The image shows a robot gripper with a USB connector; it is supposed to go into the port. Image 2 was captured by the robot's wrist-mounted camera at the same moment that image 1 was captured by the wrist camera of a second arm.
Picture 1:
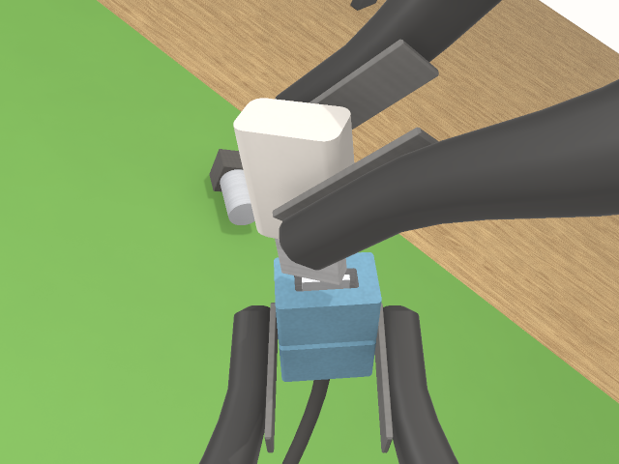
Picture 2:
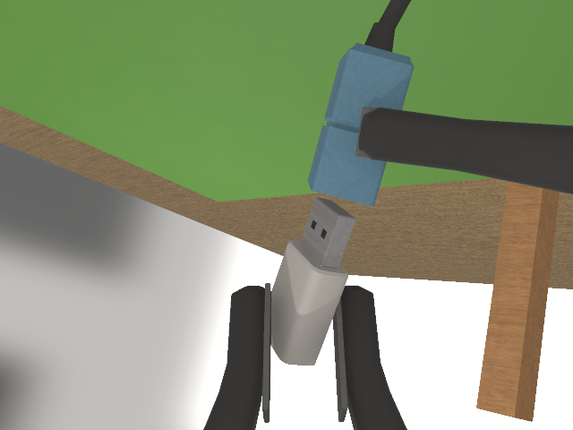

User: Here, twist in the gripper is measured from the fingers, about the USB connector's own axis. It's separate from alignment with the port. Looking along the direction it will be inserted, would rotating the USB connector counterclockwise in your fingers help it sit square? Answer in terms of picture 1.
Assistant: Yes

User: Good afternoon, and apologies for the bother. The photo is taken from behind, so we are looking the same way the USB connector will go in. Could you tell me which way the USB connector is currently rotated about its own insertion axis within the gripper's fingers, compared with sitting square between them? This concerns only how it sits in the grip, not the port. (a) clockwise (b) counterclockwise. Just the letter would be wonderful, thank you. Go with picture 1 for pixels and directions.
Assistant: a

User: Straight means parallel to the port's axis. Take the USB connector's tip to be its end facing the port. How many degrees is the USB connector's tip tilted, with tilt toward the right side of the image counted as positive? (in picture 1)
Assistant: 5.5°

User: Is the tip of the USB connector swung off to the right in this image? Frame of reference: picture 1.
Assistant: Yes.

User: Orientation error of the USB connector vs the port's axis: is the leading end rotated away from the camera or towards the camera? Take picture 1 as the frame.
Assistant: Towards

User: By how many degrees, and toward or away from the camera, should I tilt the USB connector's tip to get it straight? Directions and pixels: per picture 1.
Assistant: 3.1 degrees, away from the camera.

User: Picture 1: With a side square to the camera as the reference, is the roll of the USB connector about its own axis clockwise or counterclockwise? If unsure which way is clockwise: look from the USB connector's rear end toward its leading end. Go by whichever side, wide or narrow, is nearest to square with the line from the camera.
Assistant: Clockwise

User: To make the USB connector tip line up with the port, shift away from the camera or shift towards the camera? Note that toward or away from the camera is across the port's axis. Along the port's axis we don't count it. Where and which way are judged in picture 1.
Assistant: Away

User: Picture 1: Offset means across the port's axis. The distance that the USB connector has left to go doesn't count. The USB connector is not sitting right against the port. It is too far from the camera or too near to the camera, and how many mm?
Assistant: Too near to the camera, by 0.8 mm.

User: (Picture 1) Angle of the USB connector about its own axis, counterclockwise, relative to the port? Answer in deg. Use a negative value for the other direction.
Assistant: -24.4

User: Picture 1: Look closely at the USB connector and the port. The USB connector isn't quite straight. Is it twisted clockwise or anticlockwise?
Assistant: clockwise
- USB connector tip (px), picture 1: (314, 271)
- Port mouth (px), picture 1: (326, 279)
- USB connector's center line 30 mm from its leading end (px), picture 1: (295, 144)
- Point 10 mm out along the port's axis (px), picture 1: (326, 246)
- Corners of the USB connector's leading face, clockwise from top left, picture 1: (289, 257), (347, 269), (340, 286), (281, 273)
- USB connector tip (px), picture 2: (335, 207)
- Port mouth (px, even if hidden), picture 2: (338, 192)
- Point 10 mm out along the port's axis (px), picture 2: (326, 236)
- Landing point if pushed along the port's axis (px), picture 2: (339, 191)
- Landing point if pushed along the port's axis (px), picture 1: (314, 282)

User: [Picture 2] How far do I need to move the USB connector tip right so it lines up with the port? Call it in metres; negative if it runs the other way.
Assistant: -0.0003
